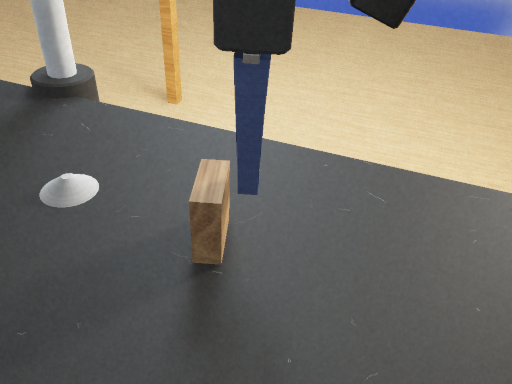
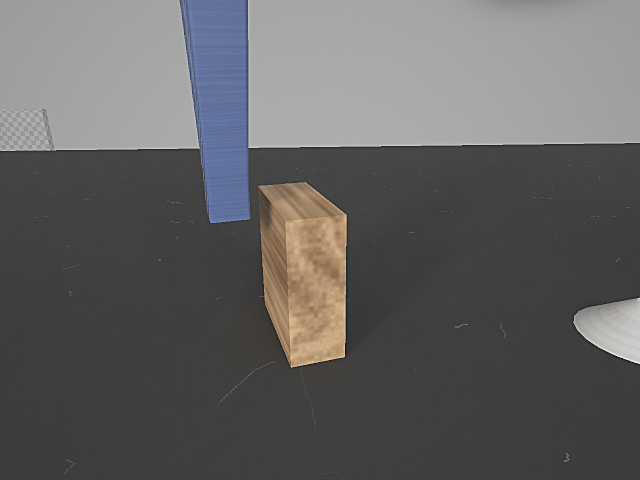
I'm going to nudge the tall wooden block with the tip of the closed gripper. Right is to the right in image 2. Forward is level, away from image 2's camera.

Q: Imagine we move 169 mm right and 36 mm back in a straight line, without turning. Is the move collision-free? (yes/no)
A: no
